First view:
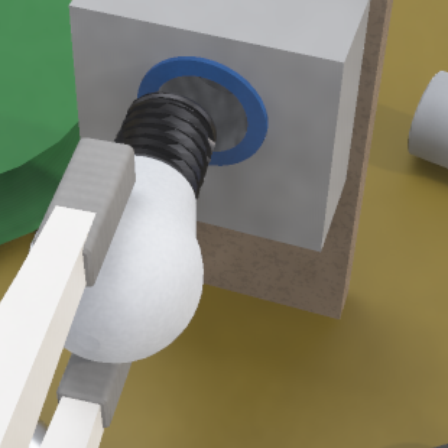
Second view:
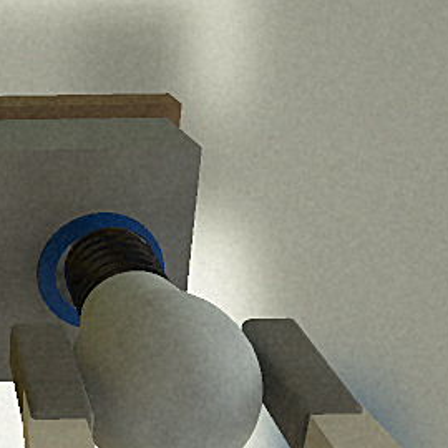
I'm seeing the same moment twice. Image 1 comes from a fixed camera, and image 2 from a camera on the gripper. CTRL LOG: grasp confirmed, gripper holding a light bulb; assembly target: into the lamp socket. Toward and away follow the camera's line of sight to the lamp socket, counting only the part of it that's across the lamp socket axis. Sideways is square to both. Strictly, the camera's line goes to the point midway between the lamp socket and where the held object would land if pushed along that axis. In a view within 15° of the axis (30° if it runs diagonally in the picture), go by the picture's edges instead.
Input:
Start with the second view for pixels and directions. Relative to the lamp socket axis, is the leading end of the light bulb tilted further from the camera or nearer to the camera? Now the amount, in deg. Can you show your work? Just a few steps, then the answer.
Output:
If it were straight, the light bulb would be seen about 29° from end-on
It's seen about 33° from end-on
Its rear end leans 33 - 29 = 4° further from the camera, so its leading end points nearer to the camera
Final answer: nearer, 4 degrees
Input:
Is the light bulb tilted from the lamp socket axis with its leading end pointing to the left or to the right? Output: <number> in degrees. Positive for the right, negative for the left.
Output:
3
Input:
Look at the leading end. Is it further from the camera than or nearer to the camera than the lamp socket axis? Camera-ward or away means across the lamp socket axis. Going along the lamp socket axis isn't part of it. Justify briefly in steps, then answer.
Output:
The second view: leading end at [107, 264], lamp socket at [100, 273]
The first view: leading end at [172, 125], lamp socket at [200, 114]
Let g be the gap along the axis, d the offset away from the second view's camera, and s the offset to the right in the second view
s ≈ 1.9 mm
In the second view it looks -0.8 mm out along the axis: 0.49 g + 0.87 d - 0.01 s = -0.8
In the first view it looks 3.9 mm out along the axis: 0.7 g - 0.54 d - 0.46 s = 3.9
Solving: g = 4.3 mm, d = -3.3 mm
Final answer: nearer
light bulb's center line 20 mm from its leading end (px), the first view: [141, 205]
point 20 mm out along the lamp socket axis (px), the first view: [162, 190]
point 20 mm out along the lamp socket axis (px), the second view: [130, 324]
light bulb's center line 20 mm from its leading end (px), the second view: [136, 325]
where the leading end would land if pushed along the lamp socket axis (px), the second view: [101, 255]
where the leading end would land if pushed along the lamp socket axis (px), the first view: [180, 110]
